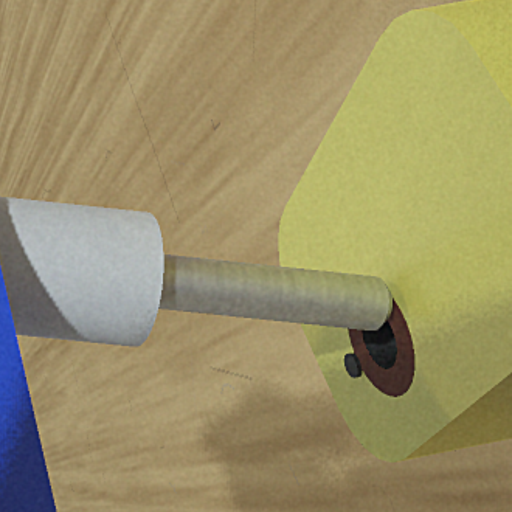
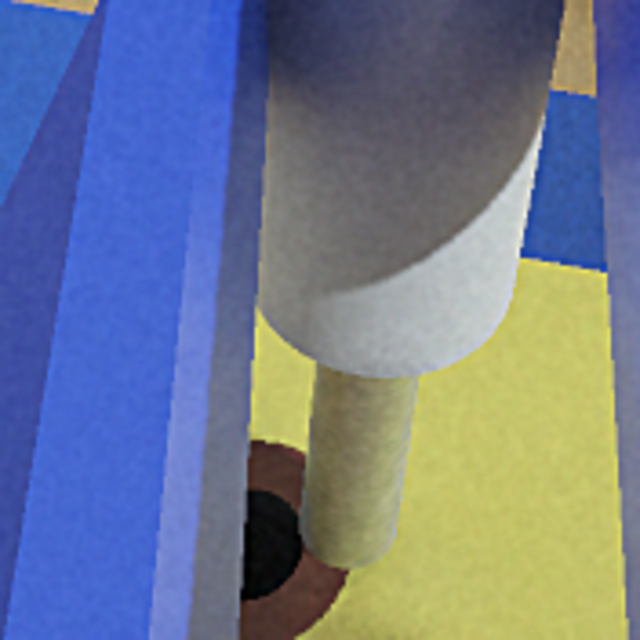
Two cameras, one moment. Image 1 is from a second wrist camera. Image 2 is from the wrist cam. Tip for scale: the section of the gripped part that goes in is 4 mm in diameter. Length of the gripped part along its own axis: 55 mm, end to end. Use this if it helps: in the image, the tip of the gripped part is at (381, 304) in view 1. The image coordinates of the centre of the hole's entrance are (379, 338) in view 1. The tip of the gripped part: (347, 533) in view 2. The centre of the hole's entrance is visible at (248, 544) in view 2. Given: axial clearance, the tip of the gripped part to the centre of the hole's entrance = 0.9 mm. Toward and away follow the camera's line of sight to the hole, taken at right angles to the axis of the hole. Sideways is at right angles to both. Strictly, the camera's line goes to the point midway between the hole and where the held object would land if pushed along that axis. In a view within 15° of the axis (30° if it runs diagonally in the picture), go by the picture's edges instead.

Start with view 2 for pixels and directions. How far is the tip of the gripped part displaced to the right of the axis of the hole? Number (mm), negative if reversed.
4
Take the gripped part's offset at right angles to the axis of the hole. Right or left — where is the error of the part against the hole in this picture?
Right
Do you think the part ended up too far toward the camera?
Yes
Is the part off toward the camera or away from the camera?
toward the camera
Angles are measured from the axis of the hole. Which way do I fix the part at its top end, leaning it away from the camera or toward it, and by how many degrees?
Toward the camera, 6°
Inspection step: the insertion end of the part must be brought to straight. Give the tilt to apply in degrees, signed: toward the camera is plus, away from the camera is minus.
-6°
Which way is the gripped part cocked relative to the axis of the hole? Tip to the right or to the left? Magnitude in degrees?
Left, 16°
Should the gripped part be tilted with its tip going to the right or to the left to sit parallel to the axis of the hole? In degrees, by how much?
Right, 16°
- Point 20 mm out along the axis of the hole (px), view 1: (124, 388)
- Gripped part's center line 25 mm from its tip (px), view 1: (44, 269)
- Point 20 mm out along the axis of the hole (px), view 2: (148, 346)
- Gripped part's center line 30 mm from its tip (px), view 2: (408, 39)
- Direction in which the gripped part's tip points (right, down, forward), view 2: [-0.09, 0.75, 0.65]
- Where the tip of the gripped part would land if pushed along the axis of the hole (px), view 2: (350, 540)
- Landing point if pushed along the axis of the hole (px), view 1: (394, 301)
